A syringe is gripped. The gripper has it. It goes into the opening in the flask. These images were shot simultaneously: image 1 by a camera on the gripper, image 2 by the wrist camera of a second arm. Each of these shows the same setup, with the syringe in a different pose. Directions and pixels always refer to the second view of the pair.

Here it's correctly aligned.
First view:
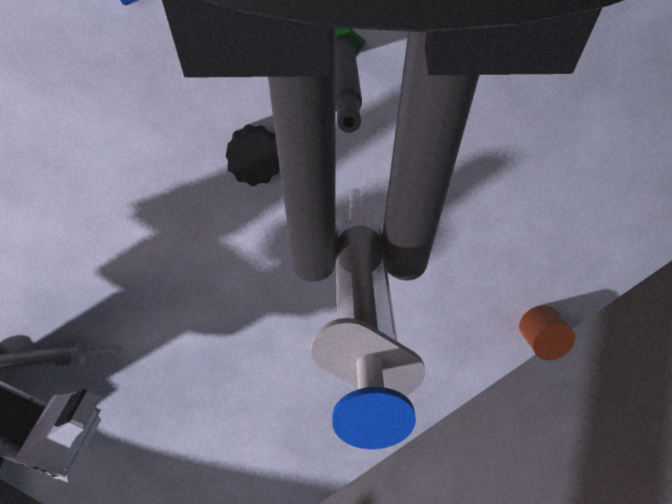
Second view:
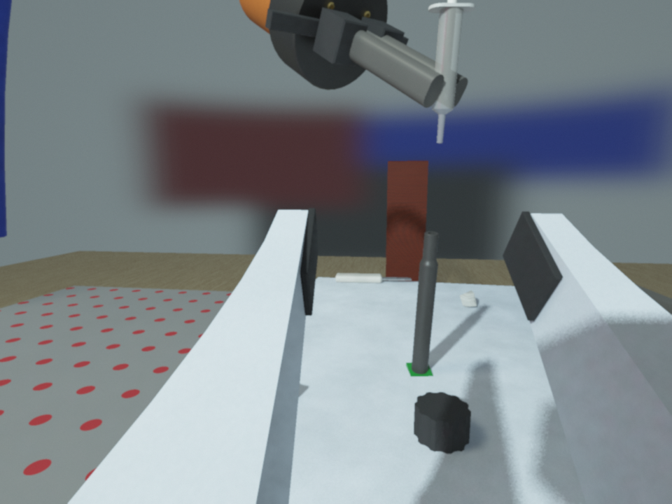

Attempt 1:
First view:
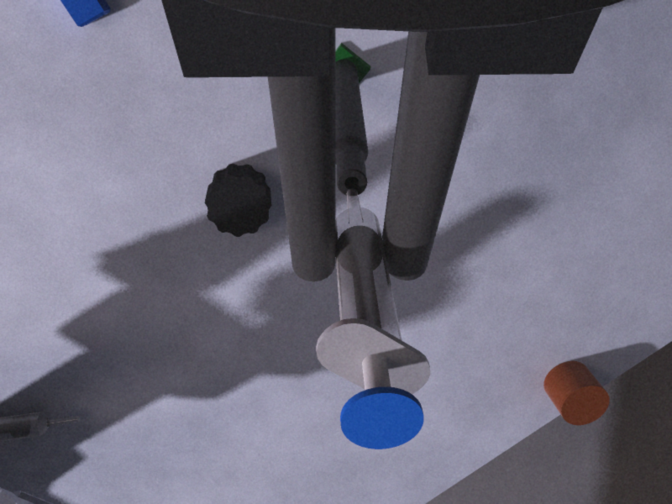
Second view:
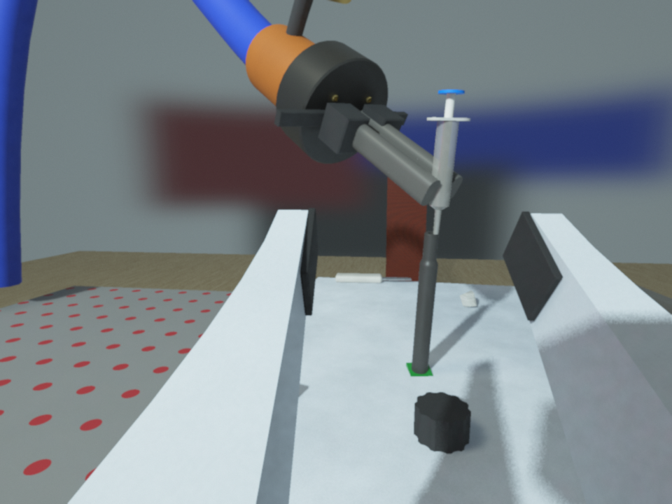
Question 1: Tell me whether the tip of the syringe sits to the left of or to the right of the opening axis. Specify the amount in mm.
2.7 mm right
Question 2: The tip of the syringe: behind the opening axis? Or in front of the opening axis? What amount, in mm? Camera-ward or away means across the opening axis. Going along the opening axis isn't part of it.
1.9 mm in front
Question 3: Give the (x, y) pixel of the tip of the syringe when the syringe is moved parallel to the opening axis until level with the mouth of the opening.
[435, 234]

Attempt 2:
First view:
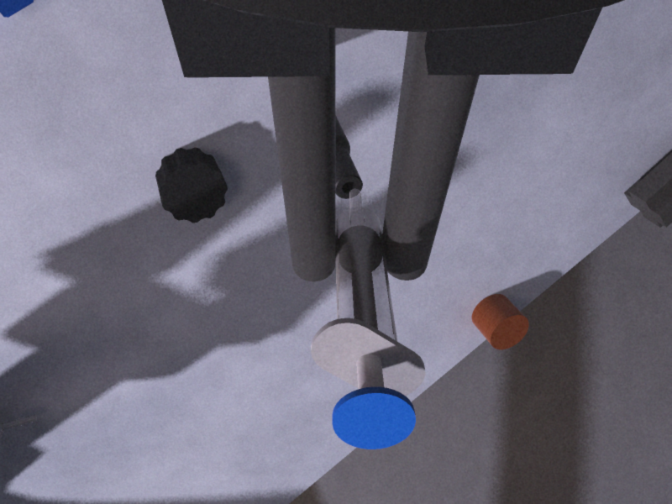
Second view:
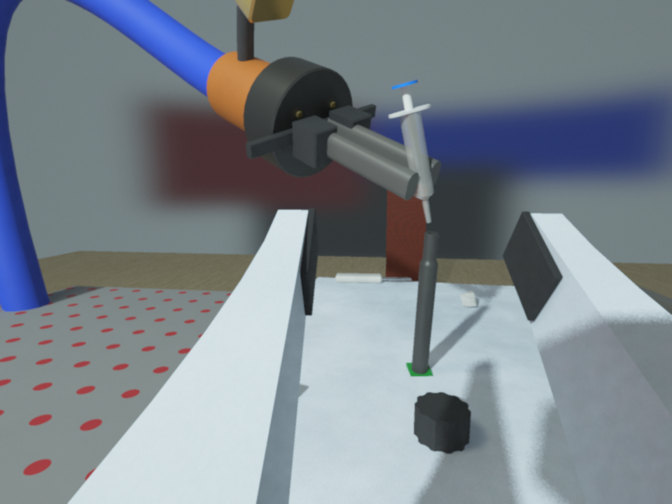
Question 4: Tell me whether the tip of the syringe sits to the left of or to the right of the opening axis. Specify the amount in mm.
2.4 mm left
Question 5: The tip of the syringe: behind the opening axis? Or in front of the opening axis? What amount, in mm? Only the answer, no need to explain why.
1.6 mm behind
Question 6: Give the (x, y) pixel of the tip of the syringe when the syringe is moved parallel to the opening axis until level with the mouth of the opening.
[428, 232]

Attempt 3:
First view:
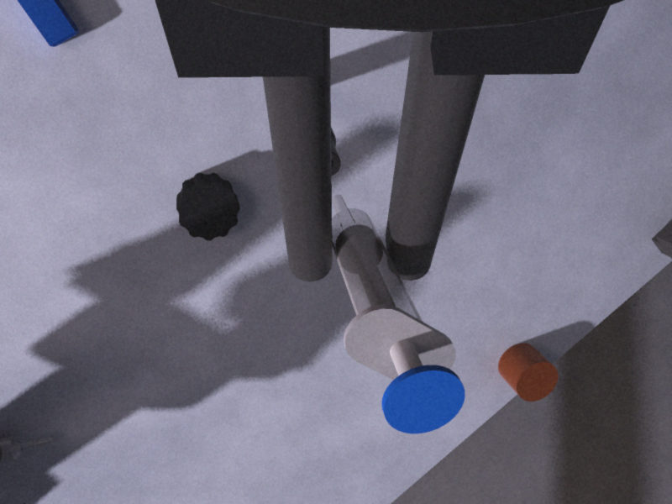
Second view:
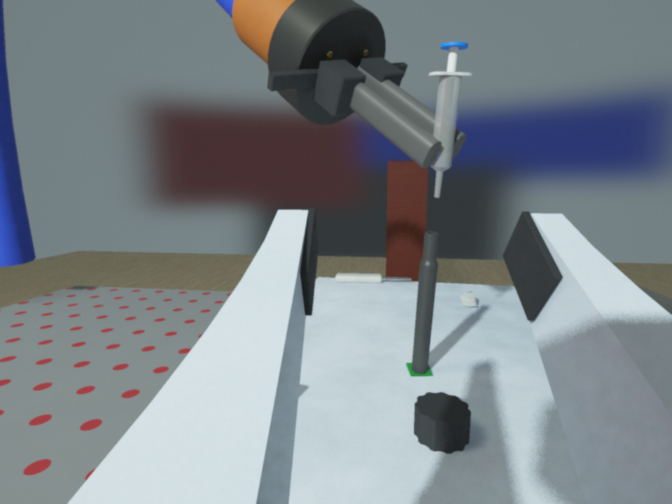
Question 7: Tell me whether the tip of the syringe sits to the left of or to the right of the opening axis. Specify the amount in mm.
1.3 mm right
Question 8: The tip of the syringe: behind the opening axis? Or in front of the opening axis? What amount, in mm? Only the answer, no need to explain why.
1.1 mm in front
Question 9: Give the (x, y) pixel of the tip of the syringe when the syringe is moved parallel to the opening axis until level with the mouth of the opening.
[433, 233]

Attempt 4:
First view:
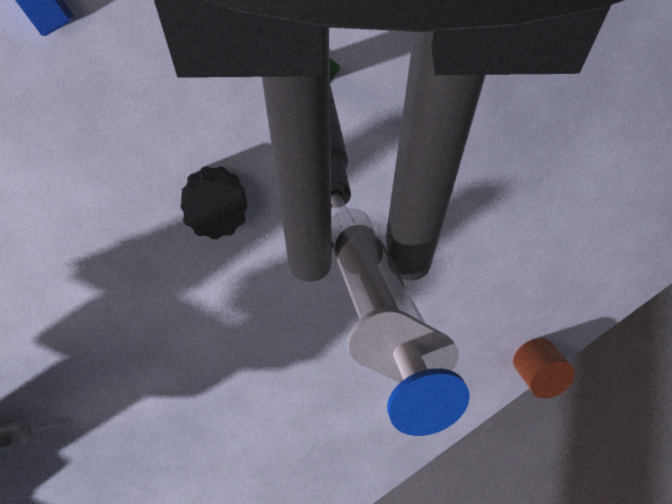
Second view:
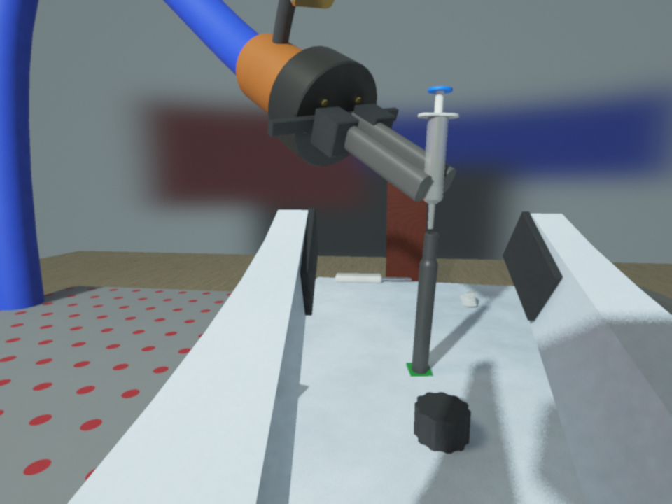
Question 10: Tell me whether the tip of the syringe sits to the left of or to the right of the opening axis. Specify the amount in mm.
1.0 mm left
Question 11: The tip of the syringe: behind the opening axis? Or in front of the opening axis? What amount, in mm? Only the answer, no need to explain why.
0.1 mm behind
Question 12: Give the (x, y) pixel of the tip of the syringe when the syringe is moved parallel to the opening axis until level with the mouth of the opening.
[430, 232]
